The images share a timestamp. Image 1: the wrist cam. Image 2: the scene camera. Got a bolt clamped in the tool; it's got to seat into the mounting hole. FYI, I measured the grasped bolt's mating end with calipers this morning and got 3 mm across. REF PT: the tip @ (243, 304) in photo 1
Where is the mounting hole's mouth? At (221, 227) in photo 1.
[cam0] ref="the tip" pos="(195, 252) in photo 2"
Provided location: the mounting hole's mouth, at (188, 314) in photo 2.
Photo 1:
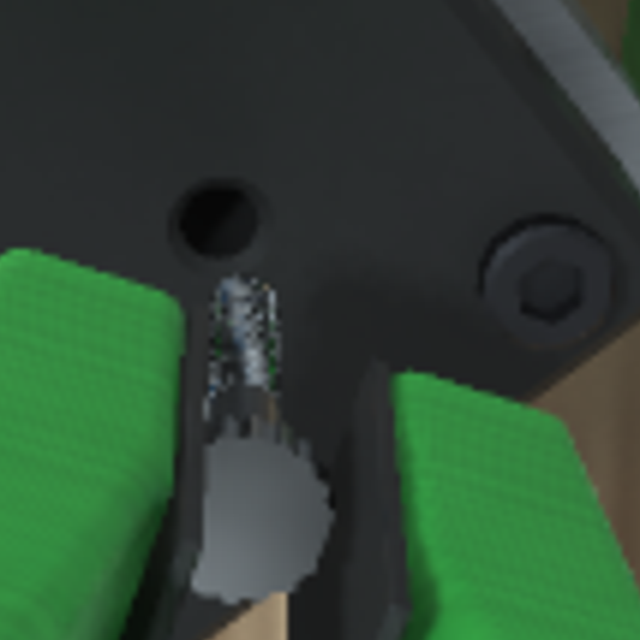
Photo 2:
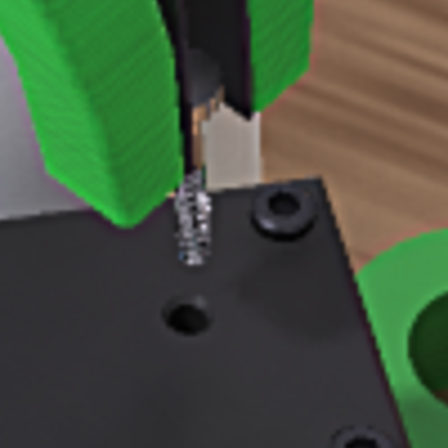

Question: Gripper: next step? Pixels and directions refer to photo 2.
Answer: Tilt the bolt's back end 5.4 deg right and 6.0 deg to the far side, pivoting on its tip. Then push it straight in.
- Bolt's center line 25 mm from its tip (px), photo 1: (242, 504)
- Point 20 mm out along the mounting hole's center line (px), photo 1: (279, 389)
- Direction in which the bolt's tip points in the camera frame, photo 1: [0.01, -0.33, 0.94]
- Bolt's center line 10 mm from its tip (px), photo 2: (190, 190)
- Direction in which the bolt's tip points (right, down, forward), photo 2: [0.05, 0.53, 0.85]
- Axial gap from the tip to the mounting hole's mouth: 9.5 mm
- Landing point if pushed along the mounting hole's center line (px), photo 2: (189, 316)
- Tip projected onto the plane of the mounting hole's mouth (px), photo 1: (217, 231)
